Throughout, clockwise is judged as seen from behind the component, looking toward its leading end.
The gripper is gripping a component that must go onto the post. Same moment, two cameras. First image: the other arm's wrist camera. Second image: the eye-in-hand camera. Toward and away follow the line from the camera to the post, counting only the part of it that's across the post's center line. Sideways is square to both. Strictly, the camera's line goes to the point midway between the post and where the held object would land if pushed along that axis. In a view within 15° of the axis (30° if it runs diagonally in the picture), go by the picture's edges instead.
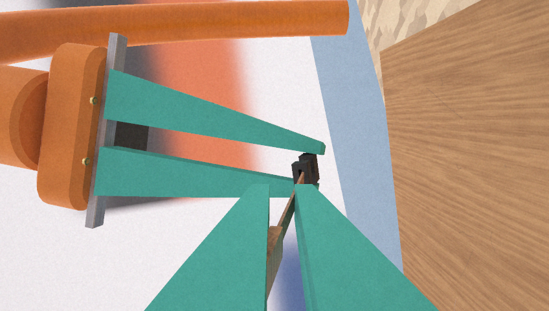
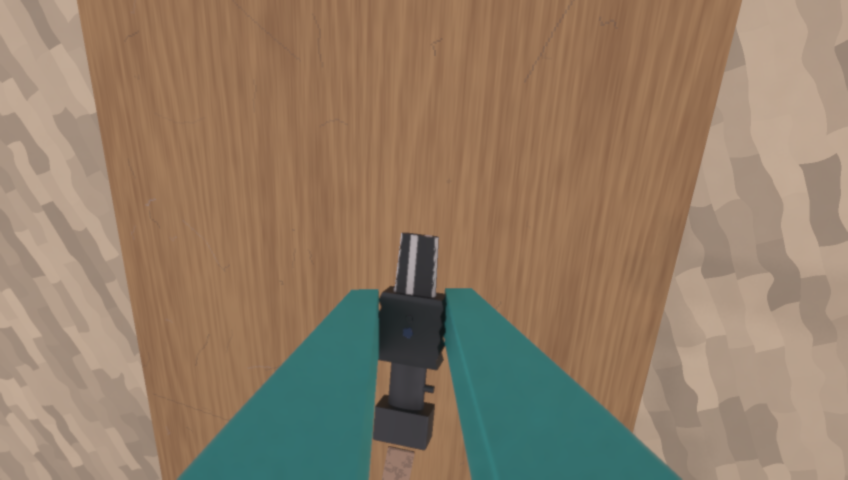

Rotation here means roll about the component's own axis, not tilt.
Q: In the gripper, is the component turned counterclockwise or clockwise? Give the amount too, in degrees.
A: clockwise, 16°
